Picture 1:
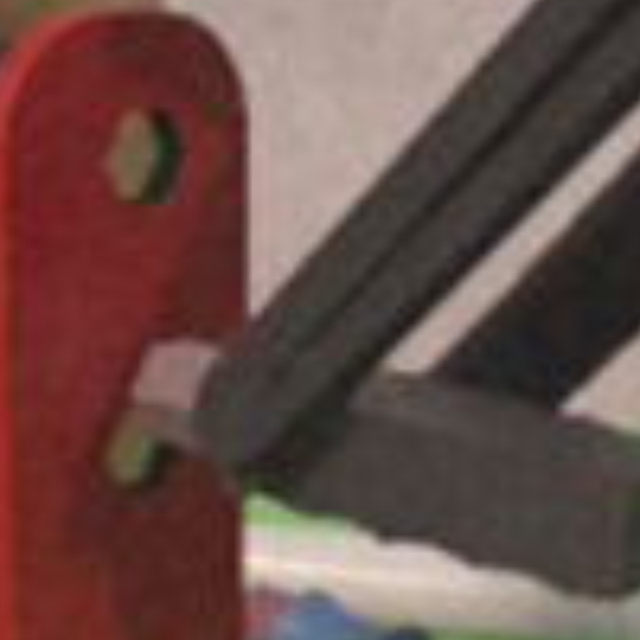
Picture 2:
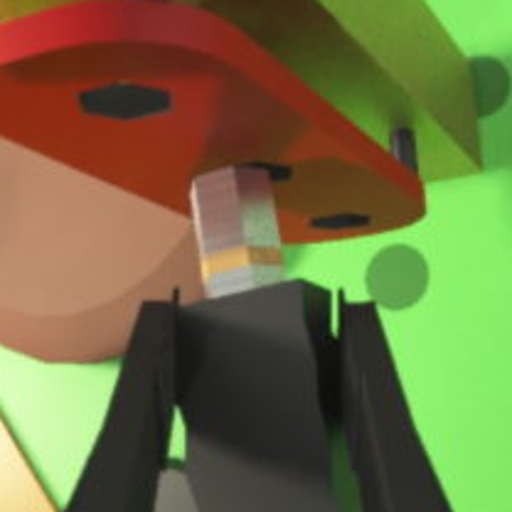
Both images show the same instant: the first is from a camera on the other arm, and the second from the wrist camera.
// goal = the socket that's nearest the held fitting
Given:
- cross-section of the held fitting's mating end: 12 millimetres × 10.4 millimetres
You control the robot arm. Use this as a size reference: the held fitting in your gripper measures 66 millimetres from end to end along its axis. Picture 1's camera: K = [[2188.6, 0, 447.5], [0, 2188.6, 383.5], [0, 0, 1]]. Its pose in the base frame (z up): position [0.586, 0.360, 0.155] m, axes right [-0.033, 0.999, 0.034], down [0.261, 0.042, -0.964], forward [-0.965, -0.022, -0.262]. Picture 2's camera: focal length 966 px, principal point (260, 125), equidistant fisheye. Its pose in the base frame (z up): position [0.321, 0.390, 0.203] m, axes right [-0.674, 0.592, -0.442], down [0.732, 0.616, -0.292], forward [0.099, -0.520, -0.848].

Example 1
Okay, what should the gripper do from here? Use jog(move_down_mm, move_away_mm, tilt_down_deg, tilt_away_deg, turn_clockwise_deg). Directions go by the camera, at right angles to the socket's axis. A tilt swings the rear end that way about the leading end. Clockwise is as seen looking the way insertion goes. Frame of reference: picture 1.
jog(7.4, 3.5, 1, -7, -5)
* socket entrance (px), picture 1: (149, 449)
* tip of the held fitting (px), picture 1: (164, 387)
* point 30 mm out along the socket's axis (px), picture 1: (335, 507)
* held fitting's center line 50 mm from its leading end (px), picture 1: (530, 488)
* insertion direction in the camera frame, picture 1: [-0.76, -0.20, 0.62]
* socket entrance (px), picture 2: (254, 174)
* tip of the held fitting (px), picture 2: (228, 179)
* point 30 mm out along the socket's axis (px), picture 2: (263, 376)
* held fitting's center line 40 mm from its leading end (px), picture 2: (275, 463)
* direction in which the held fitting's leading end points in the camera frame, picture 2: [-0.16, -0.92, 0.36]
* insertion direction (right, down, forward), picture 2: [-0.04, -0.94, 0.35]
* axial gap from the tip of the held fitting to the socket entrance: 2.8 mm
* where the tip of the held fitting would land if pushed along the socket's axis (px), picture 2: (227, 160)
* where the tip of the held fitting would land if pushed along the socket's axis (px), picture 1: (147, 382)
